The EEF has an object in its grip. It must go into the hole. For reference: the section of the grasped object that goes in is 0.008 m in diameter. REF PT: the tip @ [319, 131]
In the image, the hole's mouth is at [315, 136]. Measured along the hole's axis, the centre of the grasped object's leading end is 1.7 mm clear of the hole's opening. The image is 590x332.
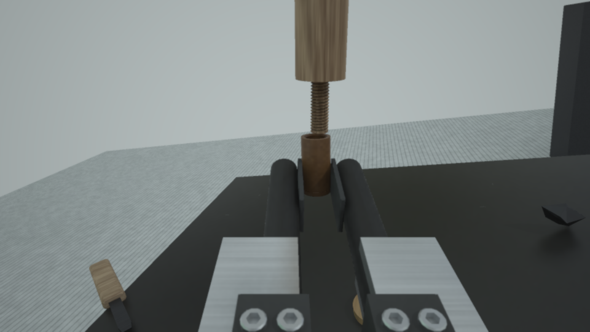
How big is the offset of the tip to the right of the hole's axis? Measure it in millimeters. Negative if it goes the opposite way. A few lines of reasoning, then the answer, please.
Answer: Tip at [319, 131], hole at [315, 136]
Gap along the axis ≈ 1.7 mm
Pushed straight in, it lands at [319, 135]
Its miss has a component of 3.8 px to the right
Scale that way ≈ 2.33 px/mm
Offset = 3.8 / 2.33 = 1.6 mm
Answer: 1.6
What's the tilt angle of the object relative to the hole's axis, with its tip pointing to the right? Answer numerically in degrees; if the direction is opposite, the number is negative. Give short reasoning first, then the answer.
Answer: Tip at [319, 131]
30 mm back along its center line: [320, 58]
If it were straight, that would be at [318, 58]
The difference has a component of 2.0 px to the right
At about 2.5 px/mm, that's 2.0 / 2.5 = 0.8 mm
Its rear end leans asin(0.8 / 30) = 2° that way, so its tip points to the left
Answer: -2
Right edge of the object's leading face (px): [328, 131]
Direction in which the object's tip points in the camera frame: [0.01, 0.93, 0.37]
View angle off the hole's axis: 77°
